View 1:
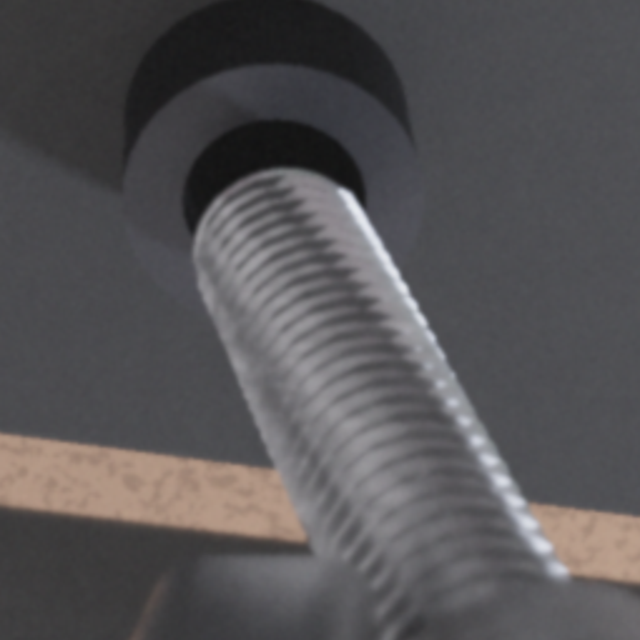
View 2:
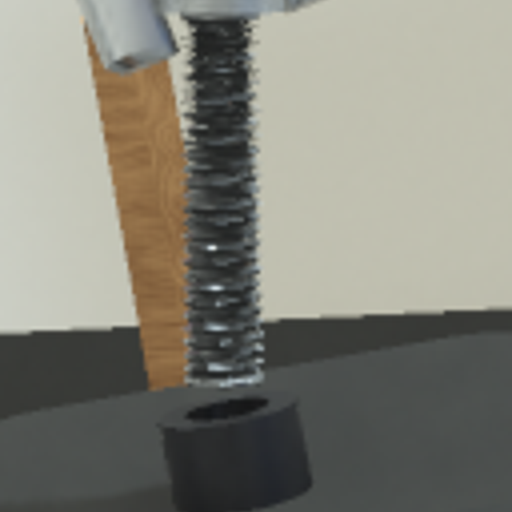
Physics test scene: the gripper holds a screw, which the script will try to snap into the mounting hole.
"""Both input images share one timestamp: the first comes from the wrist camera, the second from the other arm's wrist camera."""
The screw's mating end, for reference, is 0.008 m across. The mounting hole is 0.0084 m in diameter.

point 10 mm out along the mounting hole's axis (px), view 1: (285, 307)
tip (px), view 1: (277, 243)
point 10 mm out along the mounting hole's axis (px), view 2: (208, 307)
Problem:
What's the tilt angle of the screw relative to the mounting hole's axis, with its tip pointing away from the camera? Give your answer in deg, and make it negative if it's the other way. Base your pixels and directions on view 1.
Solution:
-1
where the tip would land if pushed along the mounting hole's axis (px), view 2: (228, 410)
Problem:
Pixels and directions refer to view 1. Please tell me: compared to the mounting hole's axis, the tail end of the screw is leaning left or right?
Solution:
right
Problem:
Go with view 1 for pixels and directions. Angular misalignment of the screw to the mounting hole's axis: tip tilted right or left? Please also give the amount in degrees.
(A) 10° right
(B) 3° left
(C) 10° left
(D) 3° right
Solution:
C
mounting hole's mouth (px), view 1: (275, 202)
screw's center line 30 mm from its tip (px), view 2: (220, 70)
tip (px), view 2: (223, 382)
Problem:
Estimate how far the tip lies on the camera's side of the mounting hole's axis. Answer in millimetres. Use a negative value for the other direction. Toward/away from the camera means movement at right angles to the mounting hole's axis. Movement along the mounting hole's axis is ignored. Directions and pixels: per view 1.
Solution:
-1
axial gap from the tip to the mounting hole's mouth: 3 mm
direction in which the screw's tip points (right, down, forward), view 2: [0.01, 1.00, -0.01]
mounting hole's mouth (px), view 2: (227, 409)
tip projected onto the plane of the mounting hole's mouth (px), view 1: (275, 215)
